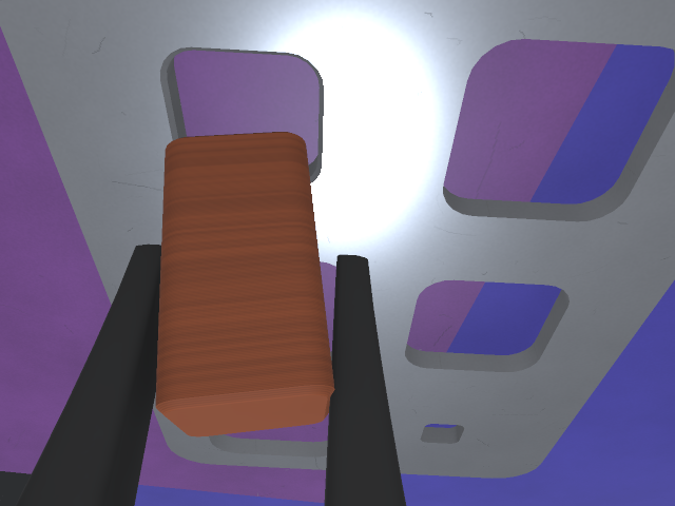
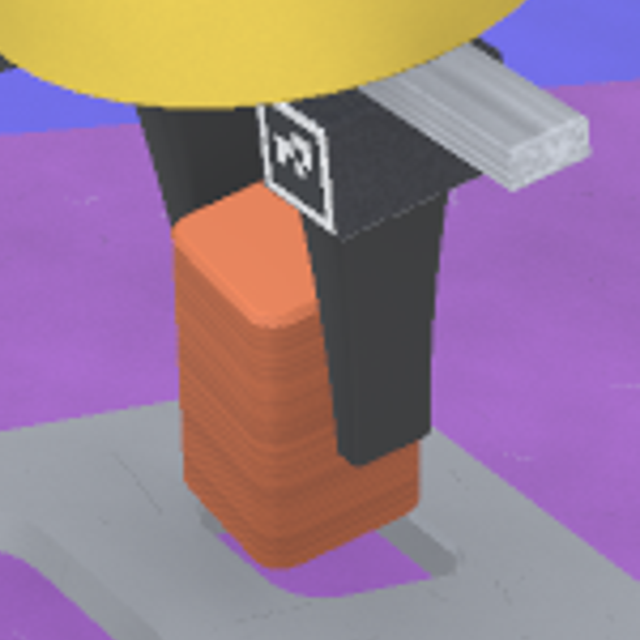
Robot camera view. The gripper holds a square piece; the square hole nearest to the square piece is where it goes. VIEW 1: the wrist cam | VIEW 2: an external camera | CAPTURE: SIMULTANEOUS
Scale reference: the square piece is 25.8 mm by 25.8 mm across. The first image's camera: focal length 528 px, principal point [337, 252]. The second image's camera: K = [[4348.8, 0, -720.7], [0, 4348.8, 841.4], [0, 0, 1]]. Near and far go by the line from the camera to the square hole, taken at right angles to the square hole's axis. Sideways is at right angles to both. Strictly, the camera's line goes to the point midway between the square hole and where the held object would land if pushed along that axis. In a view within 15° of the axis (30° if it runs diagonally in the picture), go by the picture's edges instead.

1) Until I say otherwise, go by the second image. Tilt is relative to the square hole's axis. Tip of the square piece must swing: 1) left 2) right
1
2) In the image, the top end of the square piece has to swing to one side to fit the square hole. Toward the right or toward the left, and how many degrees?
Toward the right, 8°
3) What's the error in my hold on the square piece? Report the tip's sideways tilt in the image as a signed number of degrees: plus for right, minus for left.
8°
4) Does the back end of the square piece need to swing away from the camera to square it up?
Yes
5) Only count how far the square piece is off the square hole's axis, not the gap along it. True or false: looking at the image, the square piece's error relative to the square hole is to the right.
False
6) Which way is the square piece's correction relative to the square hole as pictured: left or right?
Right
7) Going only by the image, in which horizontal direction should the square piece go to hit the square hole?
Rightward
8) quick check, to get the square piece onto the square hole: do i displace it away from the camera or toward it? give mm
away from the camera, 4 mm
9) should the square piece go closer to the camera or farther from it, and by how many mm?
farther from the camera, 4 mm
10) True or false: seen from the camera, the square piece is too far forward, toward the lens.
True
